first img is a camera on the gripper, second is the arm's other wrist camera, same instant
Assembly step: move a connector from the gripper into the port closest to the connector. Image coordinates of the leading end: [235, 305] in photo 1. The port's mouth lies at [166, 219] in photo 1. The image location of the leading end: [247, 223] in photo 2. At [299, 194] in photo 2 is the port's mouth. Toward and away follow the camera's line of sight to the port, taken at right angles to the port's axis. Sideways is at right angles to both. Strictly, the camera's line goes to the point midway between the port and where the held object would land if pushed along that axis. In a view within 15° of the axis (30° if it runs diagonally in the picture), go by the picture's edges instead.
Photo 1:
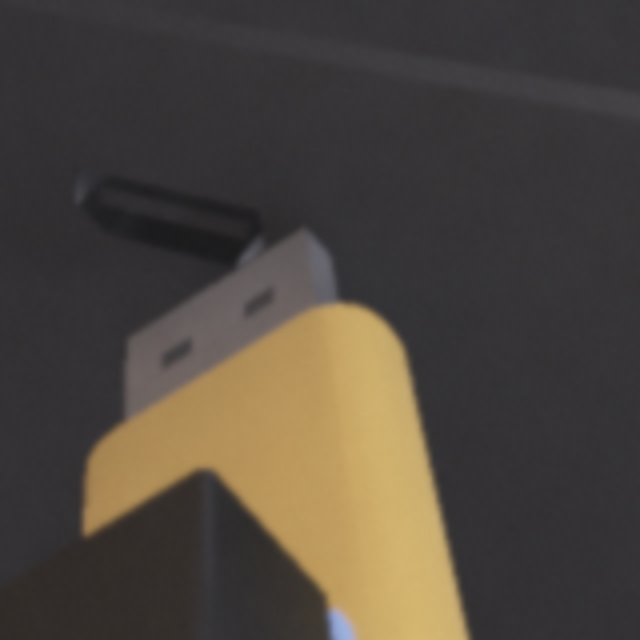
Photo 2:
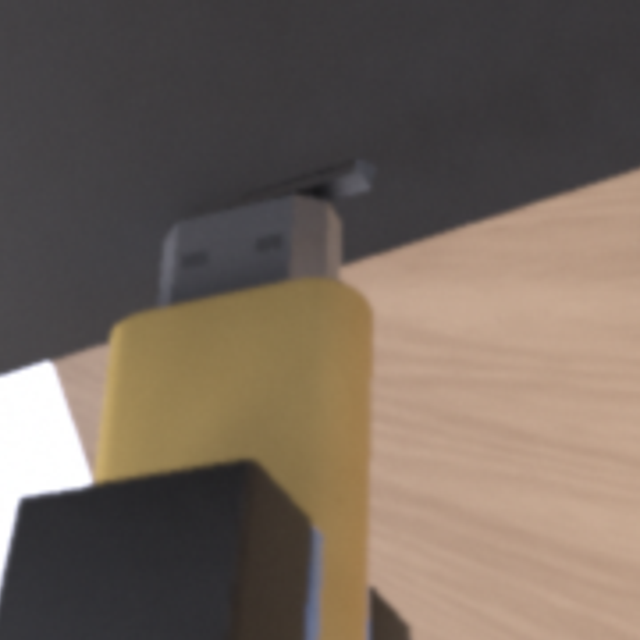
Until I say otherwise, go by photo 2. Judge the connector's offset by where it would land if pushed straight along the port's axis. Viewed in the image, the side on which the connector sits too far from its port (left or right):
Left
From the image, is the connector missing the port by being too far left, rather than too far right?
Yes
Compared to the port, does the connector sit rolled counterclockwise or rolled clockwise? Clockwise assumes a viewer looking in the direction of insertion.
counterclockwise
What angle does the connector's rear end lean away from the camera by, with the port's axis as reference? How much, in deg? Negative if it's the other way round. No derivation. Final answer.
-14
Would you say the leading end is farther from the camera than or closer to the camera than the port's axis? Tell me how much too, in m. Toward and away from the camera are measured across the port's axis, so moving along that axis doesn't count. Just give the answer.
closer, 0.0052 m
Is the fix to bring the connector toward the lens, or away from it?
Away from the lens, 5.2 mm.
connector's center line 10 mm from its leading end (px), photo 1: [244, 423]
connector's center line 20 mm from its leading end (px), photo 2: [231, 450]
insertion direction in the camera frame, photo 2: [-0.44, -0.86, 0.28]
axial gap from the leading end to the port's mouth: 0.0029 m
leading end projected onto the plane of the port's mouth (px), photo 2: [231, 194]
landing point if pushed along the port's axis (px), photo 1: [255, 278]
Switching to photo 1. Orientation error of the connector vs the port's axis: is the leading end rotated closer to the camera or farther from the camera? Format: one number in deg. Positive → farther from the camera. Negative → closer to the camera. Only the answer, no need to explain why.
16
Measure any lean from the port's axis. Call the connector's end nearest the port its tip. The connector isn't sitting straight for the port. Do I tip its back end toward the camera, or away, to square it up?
Away
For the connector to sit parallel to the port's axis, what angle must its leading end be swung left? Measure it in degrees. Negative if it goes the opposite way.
-24
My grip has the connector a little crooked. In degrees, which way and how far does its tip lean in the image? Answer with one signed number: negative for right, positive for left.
24°
